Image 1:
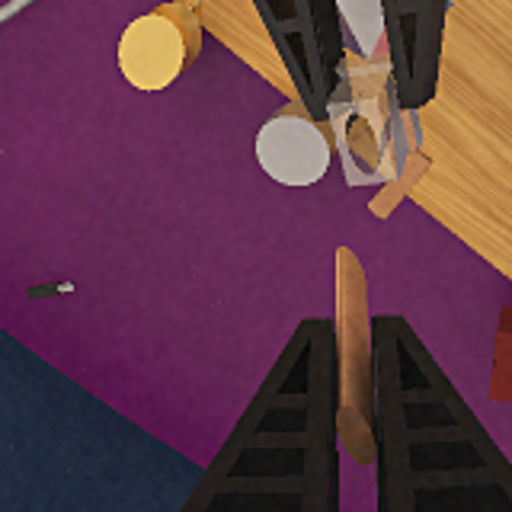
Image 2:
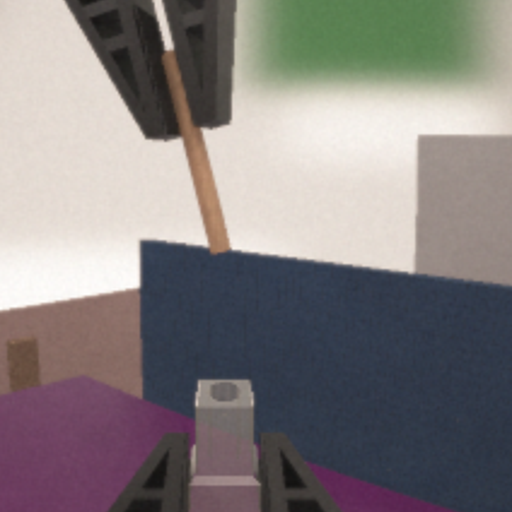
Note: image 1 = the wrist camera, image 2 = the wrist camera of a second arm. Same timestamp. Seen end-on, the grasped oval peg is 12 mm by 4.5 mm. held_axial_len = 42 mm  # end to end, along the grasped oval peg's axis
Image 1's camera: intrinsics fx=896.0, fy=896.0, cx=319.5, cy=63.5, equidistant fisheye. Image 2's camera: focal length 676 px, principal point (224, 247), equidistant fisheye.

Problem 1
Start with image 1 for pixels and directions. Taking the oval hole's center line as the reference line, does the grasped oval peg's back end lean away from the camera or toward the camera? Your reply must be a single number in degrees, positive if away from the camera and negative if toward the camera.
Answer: -8

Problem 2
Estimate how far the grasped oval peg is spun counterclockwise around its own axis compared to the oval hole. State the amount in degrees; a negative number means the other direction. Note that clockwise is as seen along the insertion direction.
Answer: 3

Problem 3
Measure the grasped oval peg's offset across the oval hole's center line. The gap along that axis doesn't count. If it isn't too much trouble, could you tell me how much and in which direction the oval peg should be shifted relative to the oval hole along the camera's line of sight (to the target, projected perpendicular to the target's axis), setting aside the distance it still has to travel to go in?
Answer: 10.0 mm toward the camera

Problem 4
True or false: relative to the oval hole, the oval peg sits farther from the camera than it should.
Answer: True

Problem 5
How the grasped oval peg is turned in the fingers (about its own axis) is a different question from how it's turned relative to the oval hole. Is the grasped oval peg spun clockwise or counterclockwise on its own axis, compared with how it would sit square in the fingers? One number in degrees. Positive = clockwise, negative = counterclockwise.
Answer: -15

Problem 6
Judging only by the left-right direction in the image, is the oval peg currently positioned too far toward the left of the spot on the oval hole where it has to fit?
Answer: No

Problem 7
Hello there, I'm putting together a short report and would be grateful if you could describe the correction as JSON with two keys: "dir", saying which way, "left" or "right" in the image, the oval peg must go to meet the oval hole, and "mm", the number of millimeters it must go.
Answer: {"dir": "left", "mm": 7.3}

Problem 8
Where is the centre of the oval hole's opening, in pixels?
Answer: (362, 144)

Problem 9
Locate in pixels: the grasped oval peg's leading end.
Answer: (351, 274)

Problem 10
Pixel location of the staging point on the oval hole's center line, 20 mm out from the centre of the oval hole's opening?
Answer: (339, 195)

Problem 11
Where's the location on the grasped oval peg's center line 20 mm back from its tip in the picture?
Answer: (353, 341)

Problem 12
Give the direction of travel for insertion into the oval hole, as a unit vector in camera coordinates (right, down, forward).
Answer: [0.25, -0.37, 0.90]

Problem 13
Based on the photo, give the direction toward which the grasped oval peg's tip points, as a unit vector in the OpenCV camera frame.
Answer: [0.01, -0.32, 0.95]

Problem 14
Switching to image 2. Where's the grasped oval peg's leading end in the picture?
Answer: (220, 250)

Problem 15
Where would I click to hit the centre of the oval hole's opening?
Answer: (224, 391)

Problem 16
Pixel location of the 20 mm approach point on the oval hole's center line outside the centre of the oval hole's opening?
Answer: (224, 291)

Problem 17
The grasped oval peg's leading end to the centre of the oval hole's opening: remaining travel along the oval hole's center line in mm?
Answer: 27.0 mm

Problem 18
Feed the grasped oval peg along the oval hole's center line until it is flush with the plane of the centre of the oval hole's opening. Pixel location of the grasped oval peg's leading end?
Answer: (221, 375)

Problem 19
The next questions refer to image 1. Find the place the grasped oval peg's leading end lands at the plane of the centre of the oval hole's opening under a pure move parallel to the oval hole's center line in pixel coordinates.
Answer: (379, 198)
